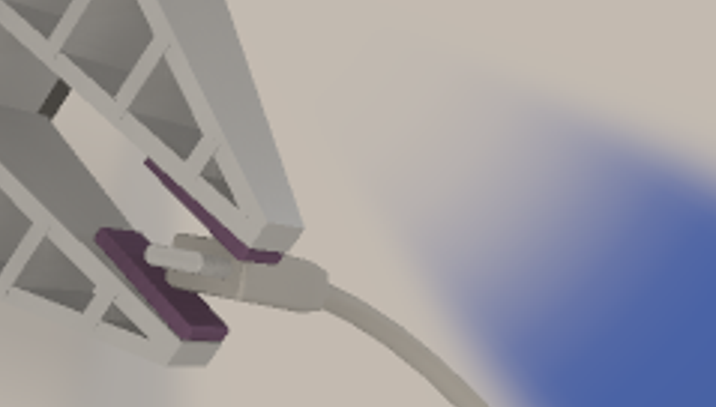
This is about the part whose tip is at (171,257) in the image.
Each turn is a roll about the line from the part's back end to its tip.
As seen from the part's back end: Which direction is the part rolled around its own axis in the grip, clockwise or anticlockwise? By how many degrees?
31° clockwise
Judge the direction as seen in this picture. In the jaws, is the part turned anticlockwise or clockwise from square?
anticlockwise
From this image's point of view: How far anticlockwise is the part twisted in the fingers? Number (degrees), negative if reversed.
31
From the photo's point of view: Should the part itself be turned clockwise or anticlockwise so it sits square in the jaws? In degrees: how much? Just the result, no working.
31° clockwise
